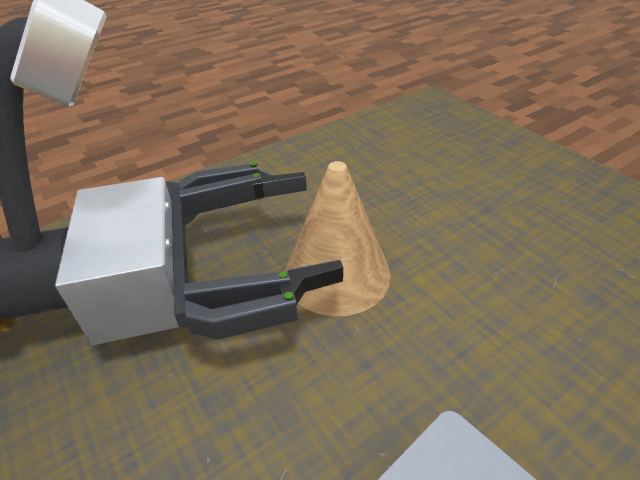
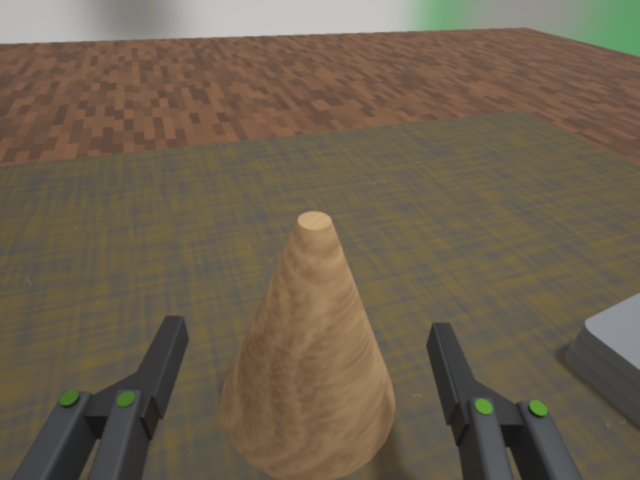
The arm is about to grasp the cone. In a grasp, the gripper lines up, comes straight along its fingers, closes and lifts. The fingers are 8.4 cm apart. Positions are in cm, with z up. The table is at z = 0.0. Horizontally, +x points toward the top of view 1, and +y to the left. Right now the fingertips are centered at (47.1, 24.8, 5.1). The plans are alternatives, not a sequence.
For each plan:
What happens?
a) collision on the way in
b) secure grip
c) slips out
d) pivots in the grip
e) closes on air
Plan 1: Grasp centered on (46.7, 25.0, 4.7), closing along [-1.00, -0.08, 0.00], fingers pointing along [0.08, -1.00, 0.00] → c
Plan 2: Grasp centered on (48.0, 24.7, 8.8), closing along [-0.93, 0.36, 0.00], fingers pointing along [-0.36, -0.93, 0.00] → e
